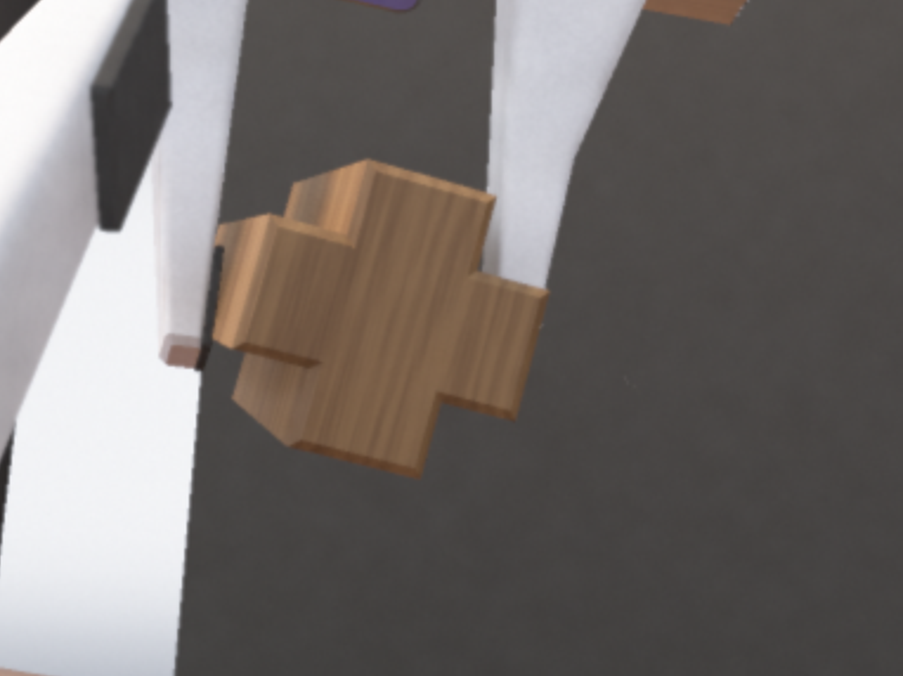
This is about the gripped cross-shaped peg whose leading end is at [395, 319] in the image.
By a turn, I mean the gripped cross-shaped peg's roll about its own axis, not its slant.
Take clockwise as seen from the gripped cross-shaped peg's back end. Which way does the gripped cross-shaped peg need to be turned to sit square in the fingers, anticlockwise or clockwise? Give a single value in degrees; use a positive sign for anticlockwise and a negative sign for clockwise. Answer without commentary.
-7.0
